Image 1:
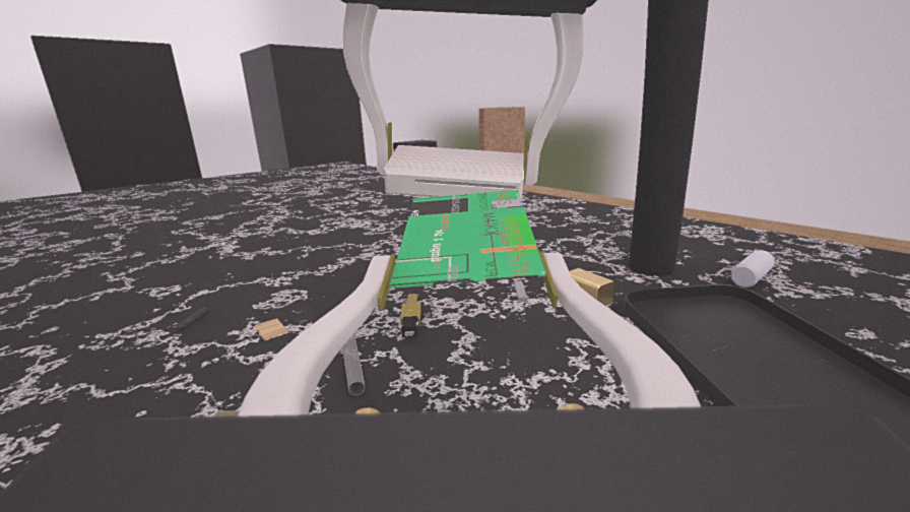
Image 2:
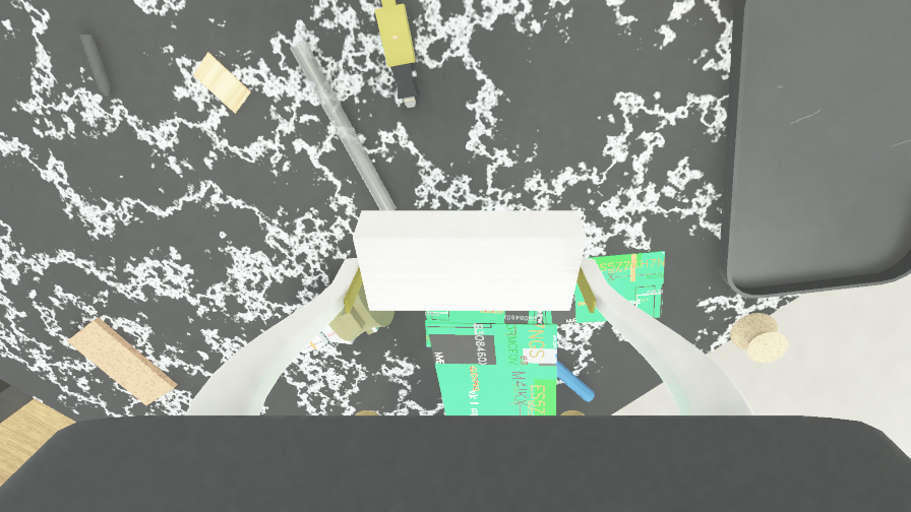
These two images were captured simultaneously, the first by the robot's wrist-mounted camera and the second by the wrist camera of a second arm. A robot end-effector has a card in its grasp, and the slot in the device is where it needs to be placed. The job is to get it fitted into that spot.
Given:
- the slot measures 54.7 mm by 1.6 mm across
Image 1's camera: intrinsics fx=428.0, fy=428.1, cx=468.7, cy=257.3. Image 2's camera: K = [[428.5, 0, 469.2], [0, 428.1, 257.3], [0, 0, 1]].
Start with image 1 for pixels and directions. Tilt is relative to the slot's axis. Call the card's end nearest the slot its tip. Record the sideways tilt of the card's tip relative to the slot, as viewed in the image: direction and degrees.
Left, 5°

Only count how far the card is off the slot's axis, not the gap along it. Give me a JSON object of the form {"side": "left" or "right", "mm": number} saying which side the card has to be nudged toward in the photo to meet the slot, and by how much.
{"side": "left", "mm": 1.6}

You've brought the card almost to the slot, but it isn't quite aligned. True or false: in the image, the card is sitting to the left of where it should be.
False

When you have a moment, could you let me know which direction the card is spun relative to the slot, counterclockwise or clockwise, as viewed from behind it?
Counterclockwise

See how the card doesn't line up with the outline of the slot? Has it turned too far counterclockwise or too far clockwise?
counterclockwise

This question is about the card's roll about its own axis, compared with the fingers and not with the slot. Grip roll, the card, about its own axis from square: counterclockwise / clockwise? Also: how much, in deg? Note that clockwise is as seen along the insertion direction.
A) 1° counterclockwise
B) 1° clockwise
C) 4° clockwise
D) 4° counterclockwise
D

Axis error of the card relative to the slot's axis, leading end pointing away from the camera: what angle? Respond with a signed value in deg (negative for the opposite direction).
8

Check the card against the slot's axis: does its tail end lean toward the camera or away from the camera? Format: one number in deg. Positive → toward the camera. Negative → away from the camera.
8
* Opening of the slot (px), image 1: (465,184)
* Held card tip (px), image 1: (465,194)
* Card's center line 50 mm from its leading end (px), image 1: (466,236)
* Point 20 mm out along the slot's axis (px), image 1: (461,201)
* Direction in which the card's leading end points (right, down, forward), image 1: [-0.01, -0.48, 0.88]
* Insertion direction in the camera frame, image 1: [0.09, -0.57, 0.81]
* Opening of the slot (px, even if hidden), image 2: (487,304)
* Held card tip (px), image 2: (490,323)
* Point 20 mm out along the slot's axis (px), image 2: (486,336)
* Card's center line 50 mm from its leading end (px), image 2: (498,400)
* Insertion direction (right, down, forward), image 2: [0.00, -0.75, -0.66]
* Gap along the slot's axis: 11.7 mm
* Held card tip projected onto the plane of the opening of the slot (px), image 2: (491,304)
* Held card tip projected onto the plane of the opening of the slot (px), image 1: (468,184)

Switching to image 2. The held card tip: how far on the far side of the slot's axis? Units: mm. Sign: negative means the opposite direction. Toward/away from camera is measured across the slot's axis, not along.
0.3
